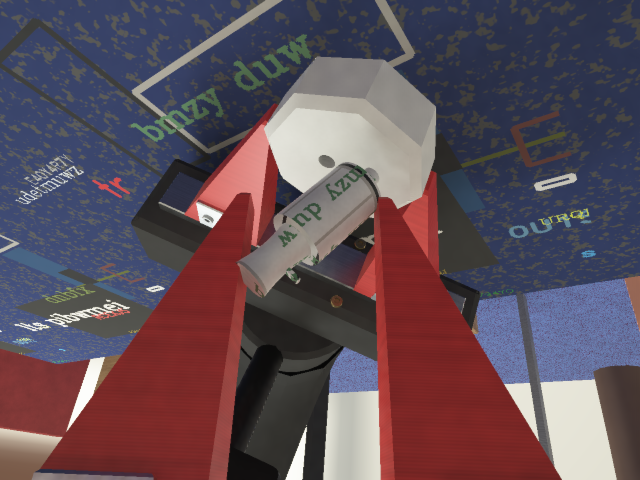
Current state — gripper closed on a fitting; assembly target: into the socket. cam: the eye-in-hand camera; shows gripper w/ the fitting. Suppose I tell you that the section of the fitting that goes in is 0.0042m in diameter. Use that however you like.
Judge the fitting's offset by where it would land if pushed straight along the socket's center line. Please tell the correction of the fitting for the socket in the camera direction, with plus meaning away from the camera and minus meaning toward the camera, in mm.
+9.3 mm
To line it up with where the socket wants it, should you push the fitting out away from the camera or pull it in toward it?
Push out
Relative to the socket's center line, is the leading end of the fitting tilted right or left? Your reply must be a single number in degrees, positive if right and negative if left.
21
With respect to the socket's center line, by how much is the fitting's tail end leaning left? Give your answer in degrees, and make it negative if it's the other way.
21
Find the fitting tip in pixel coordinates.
[372, 175]
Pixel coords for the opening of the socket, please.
[326, 161]
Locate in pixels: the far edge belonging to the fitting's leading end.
[369, 180]
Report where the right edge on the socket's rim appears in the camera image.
[334, 165]
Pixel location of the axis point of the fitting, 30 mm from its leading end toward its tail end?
[275, 257]
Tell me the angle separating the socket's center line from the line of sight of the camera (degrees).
51 degrees
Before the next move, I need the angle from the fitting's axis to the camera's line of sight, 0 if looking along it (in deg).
54 degrees
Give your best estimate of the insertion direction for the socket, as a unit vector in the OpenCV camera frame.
[0.37, -0.79, 0.49]
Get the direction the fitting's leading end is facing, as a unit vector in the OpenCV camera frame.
[0.69, -0.59, 0.42]
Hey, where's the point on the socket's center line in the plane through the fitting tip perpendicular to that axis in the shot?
[318, 177]
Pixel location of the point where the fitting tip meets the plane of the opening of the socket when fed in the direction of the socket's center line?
[379, 157]
